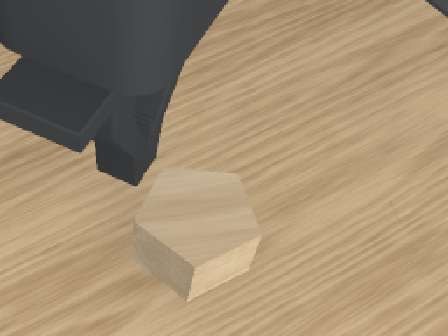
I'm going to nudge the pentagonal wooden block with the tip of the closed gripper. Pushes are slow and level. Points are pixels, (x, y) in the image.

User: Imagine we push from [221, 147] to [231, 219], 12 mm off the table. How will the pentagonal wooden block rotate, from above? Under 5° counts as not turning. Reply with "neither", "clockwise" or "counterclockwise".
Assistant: clockwise

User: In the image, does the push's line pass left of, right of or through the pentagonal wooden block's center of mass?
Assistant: Right of it

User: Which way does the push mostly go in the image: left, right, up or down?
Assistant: down
